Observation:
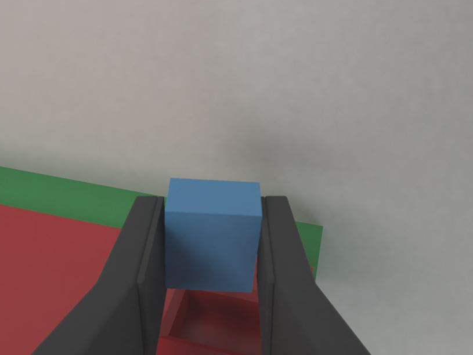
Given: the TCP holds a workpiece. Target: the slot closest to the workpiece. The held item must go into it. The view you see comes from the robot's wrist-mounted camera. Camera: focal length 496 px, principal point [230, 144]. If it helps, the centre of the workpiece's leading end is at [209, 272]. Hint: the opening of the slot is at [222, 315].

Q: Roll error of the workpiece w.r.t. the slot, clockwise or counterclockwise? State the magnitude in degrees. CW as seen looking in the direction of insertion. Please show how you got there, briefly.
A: Across its leading end, its midline runs from [167, 270] to [250, 274]
Matched to the slot, that would run from [170, 262] to [249, 282]
So it's rolled about 14° counterclockwise
=> 14 deg counterclockwise

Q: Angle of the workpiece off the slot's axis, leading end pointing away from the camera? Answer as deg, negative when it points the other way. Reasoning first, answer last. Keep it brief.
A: If it were straight, the workpiece would be seen about 37° from end-on
It's seen about 41° from end-on
Its tail end leans 41 - 37 = 4° away from the camera, so its leading end points towards the camera
=> -4

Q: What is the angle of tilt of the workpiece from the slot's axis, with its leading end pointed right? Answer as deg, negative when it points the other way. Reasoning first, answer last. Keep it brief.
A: Leading end at [209, 272]
20 mm back along its center line: [213, 209]
If it were straight, that would be at [207, 213]
The difference has a component of 6.6 px right
At about 4.7 px/mm, that's 6.6 / 4.7 = 1.4 mm
Its tail end leans asin(1.4 / 20) = 4° that way, so its leading end points left
=> -4

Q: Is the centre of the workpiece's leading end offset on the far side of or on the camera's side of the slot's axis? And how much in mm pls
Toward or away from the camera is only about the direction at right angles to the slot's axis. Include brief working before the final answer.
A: Leading end at [209, 272], slot at [222, 315]
Gap along the axis ≈ 9.9 mm
Pushed straight in, it lands at [210, 296]
Its miss has a component of 19.6 px away from the camera
Scale that way ≈ 3.59 px/mm
Offset = 19.6 / 3.59 = 5.5 mm
=> 5.5 mm to the far side

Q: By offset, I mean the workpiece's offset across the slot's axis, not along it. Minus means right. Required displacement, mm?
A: -2.8 mm

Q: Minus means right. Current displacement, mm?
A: 2.8 mm

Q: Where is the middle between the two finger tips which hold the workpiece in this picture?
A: [212, 238]

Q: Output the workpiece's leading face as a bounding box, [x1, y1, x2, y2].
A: [165, 253, 251, 292]

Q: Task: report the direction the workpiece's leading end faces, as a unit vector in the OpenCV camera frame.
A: [-0.07, 0.82, 0.56]
